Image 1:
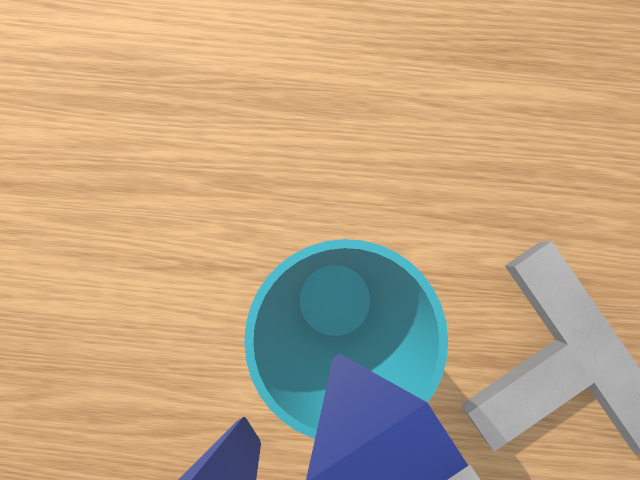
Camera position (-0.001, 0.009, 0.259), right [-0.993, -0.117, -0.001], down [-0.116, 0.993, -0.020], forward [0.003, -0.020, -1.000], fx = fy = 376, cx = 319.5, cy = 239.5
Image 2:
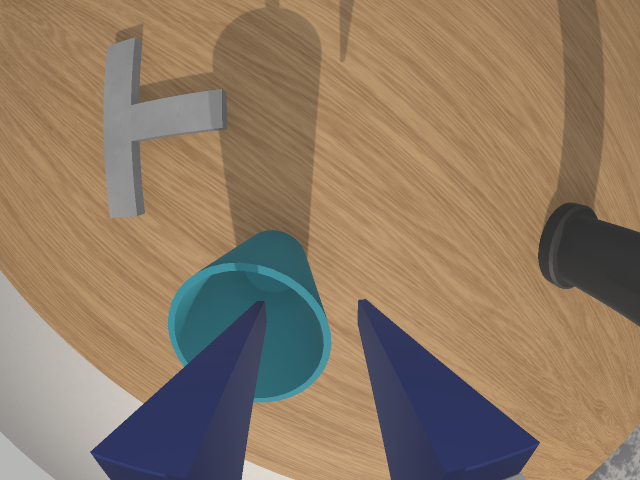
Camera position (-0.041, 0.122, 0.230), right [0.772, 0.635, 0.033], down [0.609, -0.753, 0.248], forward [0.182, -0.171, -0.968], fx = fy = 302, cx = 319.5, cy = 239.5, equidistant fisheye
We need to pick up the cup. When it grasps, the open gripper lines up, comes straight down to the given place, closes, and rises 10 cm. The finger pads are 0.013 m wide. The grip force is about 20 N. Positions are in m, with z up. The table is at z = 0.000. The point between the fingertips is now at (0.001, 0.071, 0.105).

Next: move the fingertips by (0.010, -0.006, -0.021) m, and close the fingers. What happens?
It's held firmly, and lifts cleanly.

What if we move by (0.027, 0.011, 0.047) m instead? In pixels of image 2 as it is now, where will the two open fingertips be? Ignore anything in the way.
(332, 395) and (447, 383)

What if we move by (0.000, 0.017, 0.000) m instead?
(288, 285) and (382, 283)

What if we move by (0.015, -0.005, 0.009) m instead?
(283, 345) and (377, 342)

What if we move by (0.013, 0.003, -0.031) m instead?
(294, 296) and (370, 294)
